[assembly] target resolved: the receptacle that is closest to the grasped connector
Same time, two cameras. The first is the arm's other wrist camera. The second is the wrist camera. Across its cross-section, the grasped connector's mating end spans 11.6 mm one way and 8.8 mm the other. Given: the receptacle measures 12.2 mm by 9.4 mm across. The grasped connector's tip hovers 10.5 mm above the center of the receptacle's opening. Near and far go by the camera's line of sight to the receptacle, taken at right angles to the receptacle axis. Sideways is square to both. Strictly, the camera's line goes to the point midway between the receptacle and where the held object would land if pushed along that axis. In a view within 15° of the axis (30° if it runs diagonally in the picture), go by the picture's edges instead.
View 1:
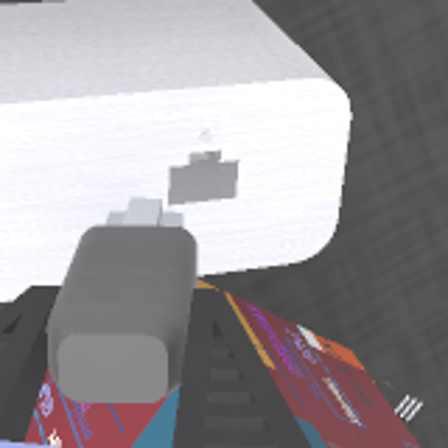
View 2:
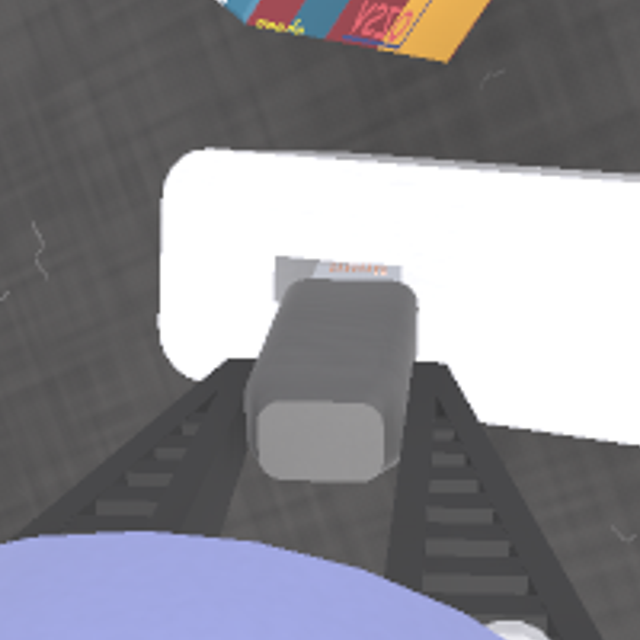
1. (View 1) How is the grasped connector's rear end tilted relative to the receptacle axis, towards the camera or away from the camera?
towards
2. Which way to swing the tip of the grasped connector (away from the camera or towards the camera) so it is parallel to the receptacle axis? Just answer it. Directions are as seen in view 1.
towards
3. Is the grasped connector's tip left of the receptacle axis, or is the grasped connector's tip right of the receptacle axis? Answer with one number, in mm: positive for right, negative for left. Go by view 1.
-12.0
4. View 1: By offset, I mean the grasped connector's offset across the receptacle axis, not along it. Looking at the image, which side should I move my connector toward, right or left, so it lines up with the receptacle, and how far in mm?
Right, 12.0 mm
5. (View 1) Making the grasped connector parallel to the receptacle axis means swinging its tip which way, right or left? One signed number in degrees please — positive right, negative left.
-12
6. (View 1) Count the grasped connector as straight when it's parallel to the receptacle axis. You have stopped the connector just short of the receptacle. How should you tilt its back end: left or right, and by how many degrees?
Right, 12°
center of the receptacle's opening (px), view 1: (203, 182)
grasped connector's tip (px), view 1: (146, 230)
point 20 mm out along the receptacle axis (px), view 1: (244, 241)
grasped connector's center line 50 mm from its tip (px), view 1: (114, 362)
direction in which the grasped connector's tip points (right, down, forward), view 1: [0.02, -0.38, 0.93]
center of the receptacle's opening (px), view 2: (310, 283)
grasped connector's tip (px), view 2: (359, 286)
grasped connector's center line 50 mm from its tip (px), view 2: (322, 434)
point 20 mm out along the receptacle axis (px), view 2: (243, 295)
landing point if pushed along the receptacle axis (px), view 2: (389, 280)
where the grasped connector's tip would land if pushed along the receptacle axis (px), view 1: (129, 200)
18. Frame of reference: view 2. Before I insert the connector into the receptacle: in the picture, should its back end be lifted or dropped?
Lifted
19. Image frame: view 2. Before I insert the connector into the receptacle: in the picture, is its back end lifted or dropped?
Dropped
